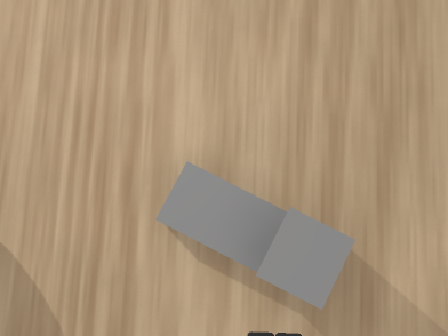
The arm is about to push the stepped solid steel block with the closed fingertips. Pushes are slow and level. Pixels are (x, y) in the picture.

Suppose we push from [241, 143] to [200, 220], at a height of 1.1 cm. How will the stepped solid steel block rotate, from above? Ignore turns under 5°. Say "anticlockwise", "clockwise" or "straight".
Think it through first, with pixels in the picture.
In the picture, it goes mostly down.
The center of mass is at [274, 242].
The push's line passes left of the center of mass.
Pushing down, left of the center of mass, turns it counterclockwise.
Answer: anticlockwise
